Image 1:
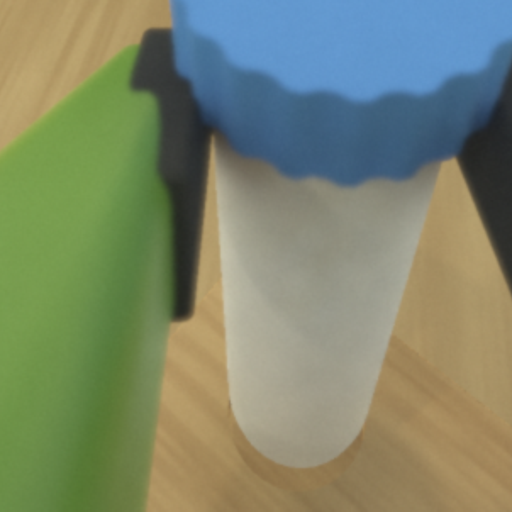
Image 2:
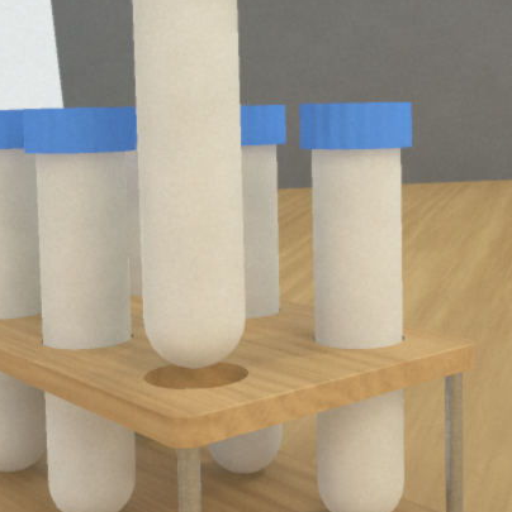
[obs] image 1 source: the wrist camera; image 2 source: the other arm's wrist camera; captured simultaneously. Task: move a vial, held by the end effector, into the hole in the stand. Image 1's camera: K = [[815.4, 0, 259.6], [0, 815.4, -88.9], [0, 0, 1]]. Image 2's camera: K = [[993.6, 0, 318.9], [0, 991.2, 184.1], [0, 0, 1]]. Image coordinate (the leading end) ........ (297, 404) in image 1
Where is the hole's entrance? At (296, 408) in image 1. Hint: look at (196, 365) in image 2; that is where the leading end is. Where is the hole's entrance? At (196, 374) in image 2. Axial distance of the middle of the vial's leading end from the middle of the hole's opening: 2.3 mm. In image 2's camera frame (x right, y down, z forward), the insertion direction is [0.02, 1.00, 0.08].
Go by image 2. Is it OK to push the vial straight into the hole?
Yes. It's lined up and straight, so push it straight in.
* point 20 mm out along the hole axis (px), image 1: (300, 370)
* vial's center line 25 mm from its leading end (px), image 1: (302, 355)
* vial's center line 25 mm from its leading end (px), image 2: (193, 266)
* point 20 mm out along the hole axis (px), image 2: (194, 295)
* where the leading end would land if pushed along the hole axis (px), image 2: (196, 374)
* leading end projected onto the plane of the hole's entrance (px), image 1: (296, 408)

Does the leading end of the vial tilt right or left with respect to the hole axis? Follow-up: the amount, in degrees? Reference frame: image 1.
0 deg

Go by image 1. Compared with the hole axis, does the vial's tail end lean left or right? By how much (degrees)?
0 deg
